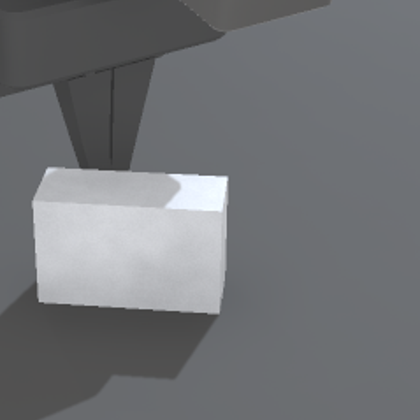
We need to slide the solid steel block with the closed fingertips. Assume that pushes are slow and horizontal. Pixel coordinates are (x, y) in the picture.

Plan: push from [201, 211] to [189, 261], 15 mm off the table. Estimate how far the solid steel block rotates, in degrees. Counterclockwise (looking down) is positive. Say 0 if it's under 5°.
-32
